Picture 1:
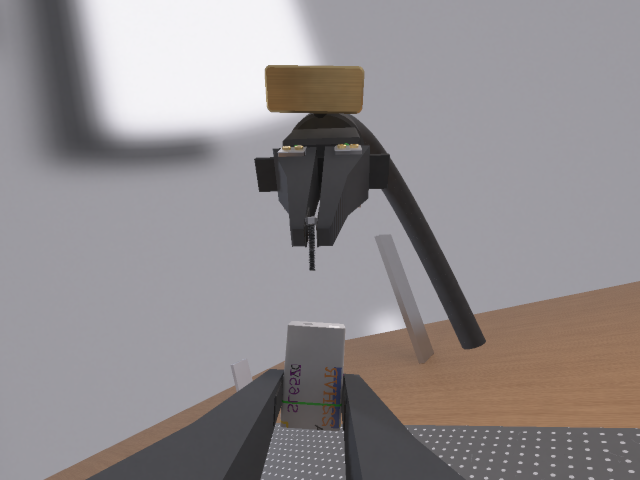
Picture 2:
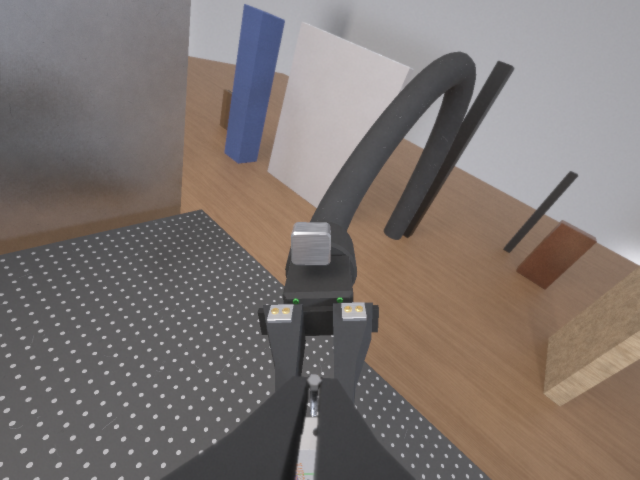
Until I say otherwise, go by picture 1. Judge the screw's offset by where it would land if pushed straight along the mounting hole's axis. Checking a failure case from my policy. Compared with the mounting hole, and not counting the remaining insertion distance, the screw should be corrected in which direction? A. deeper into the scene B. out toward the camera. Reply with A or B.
B
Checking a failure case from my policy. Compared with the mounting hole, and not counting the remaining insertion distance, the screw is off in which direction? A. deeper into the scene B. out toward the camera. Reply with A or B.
A
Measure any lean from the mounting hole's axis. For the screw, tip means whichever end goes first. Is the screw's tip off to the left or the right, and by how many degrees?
The right, 5°
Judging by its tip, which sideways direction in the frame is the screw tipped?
Right
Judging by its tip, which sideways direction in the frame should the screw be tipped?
Left
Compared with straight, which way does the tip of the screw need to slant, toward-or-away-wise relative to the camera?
Toward the camera
